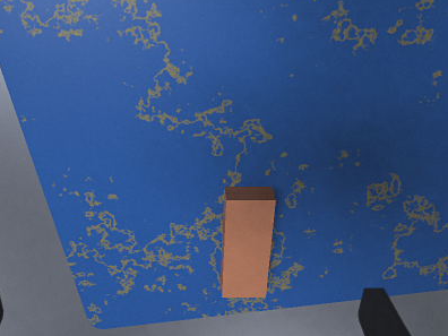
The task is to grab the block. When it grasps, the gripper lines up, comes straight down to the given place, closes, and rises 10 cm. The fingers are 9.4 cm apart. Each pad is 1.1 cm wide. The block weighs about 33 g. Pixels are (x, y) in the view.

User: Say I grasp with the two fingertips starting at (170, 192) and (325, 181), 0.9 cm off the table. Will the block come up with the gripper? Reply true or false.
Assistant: false
